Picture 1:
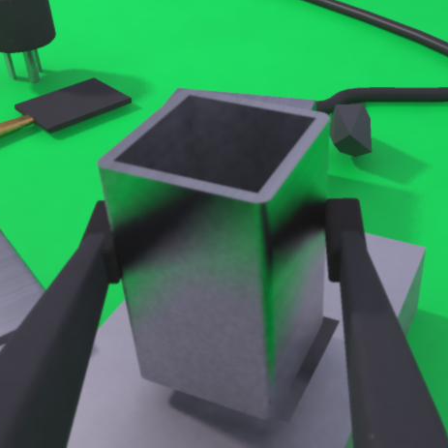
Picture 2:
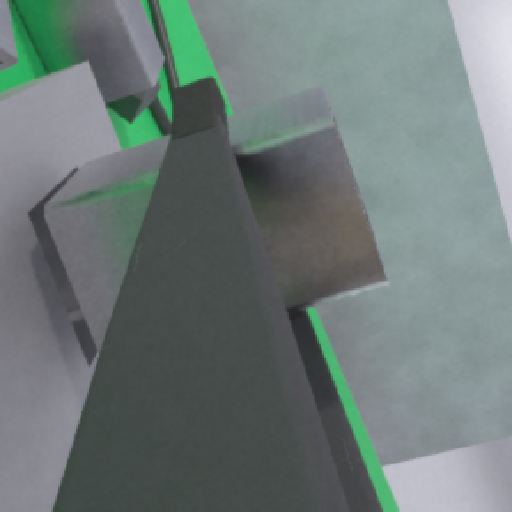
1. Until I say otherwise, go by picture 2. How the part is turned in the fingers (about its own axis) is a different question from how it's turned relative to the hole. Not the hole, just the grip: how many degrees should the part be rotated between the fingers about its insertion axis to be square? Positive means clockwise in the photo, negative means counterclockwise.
-22°
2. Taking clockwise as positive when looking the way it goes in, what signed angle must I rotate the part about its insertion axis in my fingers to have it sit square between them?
-22°
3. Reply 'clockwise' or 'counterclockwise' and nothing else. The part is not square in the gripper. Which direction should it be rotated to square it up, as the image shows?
counterclockwise
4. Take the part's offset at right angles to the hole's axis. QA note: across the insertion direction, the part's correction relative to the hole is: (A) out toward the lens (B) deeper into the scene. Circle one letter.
B
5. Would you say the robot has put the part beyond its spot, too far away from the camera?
No
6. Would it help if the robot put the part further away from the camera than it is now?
Yes
